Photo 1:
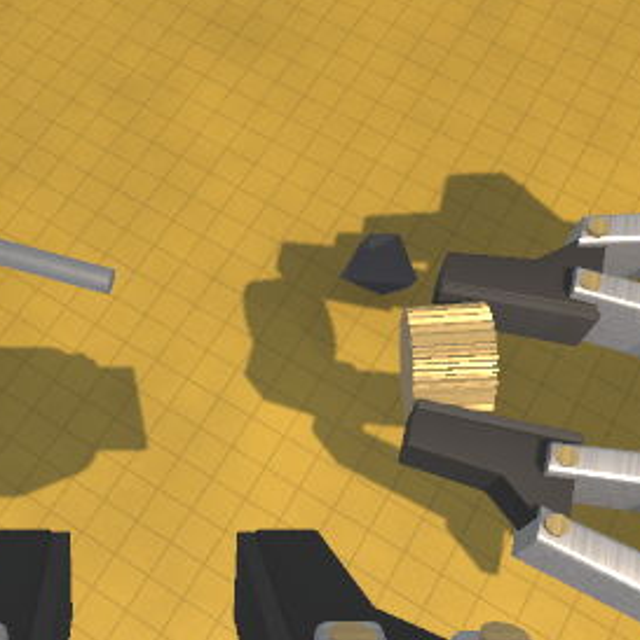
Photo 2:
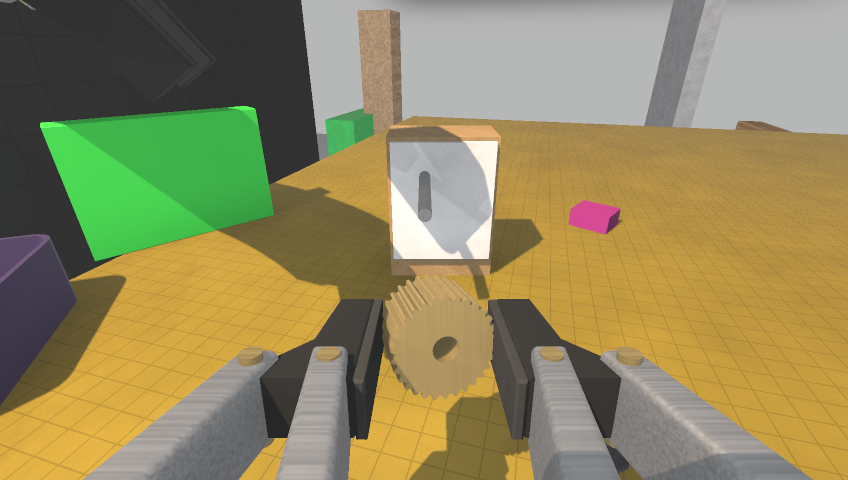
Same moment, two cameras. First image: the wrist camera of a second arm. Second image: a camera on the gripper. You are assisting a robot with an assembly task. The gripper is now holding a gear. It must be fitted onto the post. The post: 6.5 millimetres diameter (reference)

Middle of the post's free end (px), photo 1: (111, 282)
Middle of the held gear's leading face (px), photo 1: (406, 363)
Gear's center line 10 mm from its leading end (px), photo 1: (450, 361)
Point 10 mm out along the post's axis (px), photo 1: (149, 292)
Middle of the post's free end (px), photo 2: (424, 215)
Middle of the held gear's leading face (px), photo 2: (426, 320)
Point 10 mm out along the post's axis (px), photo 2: (424, 224)
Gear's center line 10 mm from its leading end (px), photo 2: (437, 335)
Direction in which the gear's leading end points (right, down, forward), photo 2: [-0.26, -0.22, 0.94]
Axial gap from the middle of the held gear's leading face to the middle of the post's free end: 74 mm
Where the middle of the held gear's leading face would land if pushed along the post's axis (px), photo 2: (425, 219)
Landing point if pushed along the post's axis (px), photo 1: (112, 284)
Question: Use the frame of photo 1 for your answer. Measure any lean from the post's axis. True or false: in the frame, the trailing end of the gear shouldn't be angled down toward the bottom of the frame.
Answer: False
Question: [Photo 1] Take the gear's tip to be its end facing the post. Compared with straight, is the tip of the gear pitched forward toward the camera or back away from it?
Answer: The tip is pitched back away from the camera.
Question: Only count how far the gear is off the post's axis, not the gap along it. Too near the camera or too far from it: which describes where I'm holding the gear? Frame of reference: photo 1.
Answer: Too far from it.
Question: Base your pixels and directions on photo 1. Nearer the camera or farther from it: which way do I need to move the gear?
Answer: Nearer the camera.
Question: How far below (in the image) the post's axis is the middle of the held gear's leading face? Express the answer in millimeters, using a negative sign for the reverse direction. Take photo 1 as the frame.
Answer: 0
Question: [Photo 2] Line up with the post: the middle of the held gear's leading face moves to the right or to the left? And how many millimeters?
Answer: 0 mm
